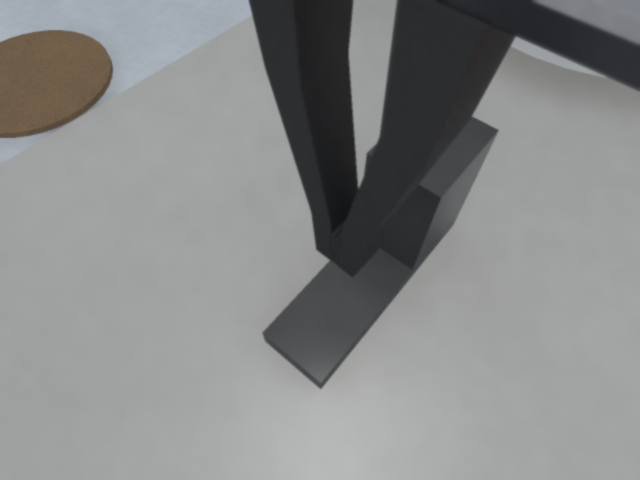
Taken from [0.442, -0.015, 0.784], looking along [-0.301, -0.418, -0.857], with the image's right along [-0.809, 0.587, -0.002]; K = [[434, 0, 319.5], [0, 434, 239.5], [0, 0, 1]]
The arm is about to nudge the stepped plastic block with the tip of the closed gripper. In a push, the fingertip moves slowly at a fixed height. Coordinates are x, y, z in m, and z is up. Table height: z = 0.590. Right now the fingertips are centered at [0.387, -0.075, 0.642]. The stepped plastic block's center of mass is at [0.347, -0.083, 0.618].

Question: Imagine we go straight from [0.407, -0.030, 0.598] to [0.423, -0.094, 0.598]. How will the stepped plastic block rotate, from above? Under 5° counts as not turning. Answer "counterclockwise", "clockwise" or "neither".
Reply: clockwise
